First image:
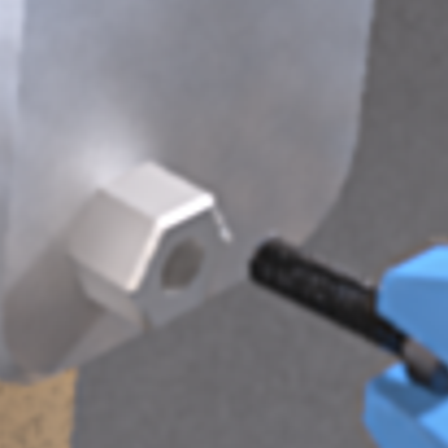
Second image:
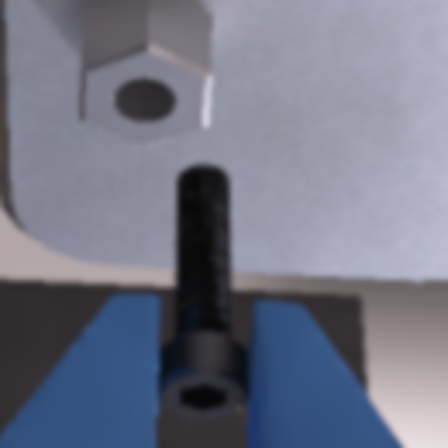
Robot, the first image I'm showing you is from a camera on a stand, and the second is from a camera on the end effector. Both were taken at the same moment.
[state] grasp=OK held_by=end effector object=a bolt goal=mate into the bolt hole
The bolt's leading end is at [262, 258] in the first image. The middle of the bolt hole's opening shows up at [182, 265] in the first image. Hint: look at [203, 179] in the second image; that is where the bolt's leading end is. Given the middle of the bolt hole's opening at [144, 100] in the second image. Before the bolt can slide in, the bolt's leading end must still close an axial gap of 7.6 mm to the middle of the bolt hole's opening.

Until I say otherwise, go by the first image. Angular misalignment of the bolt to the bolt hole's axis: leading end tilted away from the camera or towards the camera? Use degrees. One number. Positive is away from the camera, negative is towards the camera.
-2
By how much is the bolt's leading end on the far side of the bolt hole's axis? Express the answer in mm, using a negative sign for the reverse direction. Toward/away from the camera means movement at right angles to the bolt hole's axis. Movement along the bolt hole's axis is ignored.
-2.8
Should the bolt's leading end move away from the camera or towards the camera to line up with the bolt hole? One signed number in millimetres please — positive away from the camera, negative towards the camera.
2.8
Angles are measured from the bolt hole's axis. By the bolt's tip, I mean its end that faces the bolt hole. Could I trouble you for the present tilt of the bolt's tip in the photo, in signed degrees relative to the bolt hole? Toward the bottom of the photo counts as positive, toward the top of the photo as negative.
+2°
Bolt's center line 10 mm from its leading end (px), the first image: [371, 313]
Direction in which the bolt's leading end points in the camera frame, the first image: [-0.73, -0.36, 0.58]
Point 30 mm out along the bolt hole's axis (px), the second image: [130, 441]
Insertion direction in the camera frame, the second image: [0.05, -0.77, 0.64]
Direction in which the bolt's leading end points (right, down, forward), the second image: [0.04, -0.80, 0.60]
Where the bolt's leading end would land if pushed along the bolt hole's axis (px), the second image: [204, 102]
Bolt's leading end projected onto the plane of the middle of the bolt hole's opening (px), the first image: [186, 215]
